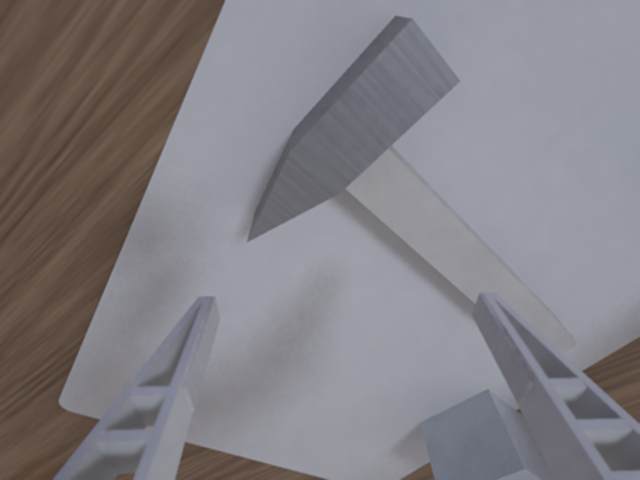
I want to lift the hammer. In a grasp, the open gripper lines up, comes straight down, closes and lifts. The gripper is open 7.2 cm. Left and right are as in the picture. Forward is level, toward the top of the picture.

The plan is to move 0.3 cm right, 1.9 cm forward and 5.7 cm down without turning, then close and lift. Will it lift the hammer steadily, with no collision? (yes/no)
no
